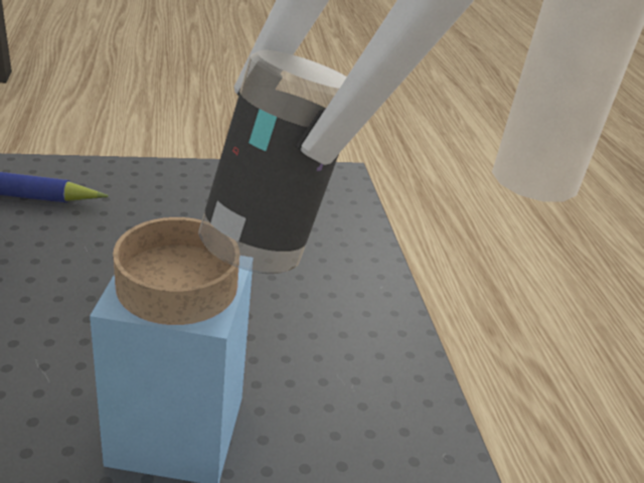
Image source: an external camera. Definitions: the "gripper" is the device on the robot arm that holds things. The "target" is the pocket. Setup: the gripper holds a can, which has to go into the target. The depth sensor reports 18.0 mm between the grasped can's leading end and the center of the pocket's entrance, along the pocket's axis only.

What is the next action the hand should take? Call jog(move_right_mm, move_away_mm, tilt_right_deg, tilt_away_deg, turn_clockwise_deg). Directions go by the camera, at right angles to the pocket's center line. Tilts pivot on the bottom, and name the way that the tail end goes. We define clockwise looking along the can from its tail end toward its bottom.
jog(-27.5, 20.9, -13, -9, 0)
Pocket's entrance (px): [177, 251]
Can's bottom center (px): [248, 248]
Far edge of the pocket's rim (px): [180, 219]
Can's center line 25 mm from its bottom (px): [268, 189]
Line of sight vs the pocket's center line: 53°
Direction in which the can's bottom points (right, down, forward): [-0.32, 0.86, 0.39]
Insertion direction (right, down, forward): [-0.12, 0.81, 0.57]
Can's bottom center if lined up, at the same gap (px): [177, 214]
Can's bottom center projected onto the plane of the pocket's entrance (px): [245, 286]
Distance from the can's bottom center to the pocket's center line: 34.5 mm
